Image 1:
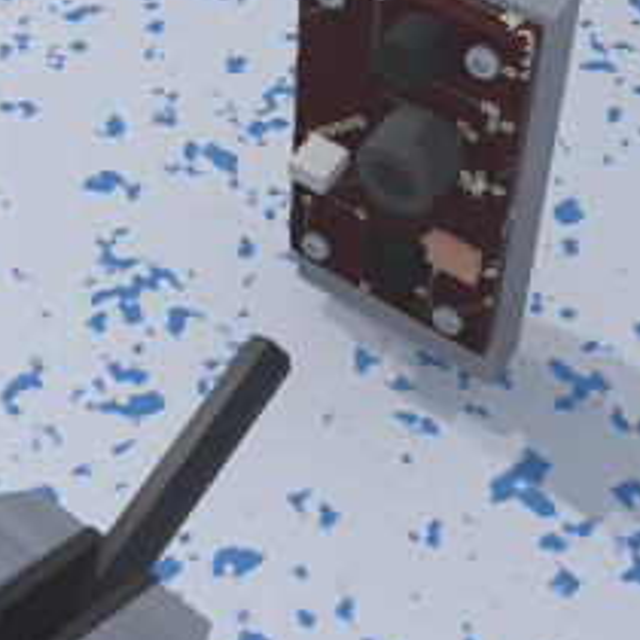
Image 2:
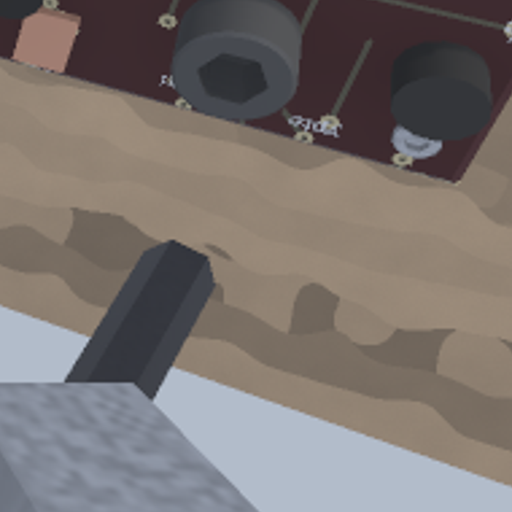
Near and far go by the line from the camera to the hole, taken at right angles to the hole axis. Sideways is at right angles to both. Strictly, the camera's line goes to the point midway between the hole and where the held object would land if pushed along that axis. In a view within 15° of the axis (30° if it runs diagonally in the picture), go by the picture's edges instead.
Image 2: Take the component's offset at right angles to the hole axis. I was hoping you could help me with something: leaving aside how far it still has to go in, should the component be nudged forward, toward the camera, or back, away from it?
forward

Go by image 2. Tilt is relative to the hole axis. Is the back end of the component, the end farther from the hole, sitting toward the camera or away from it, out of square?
Toward the camera

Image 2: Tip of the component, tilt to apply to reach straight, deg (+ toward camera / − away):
3.2°

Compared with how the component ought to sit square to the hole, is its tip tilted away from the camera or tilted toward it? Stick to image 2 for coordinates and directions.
Away from the camera

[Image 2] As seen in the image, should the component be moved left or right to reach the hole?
Right

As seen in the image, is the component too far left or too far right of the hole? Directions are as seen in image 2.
Too far left

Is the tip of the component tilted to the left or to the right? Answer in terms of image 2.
The tip is tilted to the right.

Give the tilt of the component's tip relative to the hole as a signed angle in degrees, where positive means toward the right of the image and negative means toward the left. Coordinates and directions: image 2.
+11.3°

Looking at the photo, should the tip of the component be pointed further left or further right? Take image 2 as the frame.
It should be pointed further left.
